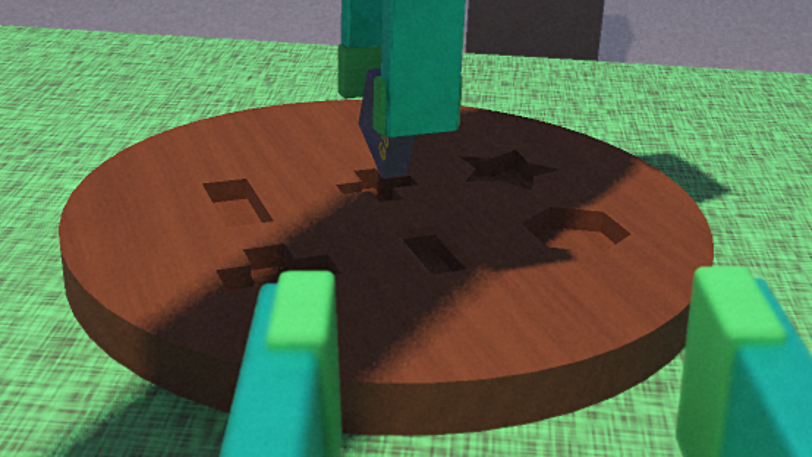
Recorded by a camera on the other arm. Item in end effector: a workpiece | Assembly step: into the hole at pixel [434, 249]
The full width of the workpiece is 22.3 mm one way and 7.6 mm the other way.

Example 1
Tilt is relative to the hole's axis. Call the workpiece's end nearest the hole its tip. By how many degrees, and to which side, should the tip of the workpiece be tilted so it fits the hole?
7° to the right

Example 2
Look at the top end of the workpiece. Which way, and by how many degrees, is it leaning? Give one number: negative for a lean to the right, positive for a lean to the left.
-7°

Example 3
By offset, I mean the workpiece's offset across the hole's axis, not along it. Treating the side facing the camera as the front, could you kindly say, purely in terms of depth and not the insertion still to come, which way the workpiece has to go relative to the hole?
Toward the front

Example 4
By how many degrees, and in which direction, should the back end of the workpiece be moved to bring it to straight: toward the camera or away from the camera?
23°, away from the camera

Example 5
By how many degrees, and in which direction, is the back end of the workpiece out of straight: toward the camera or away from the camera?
23°, toward the camera

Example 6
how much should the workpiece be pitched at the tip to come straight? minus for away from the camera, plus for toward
+23°

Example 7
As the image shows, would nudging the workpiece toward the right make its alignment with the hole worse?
No

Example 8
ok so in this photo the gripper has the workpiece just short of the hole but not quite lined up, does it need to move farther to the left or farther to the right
farther to the right
